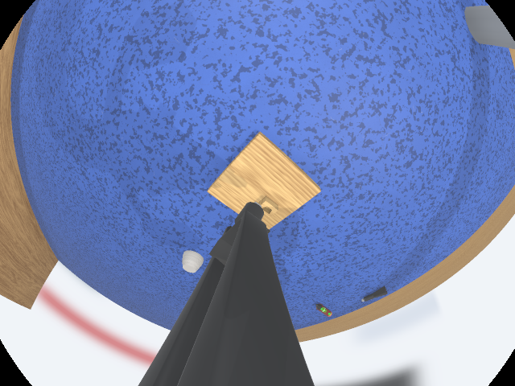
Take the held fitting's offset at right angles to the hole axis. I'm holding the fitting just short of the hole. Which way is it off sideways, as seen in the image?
Left.
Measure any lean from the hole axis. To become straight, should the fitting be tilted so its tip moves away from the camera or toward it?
It should be tilted so its tip moves toward the camera.
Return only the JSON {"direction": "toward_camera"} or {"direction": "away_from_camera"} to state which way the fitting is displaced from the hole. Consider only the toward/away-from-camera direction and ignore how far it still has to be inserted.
{"direction": "toward_camera"}
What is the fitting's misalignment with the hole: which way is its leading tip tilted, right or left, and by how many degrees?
Right, 12 degrees
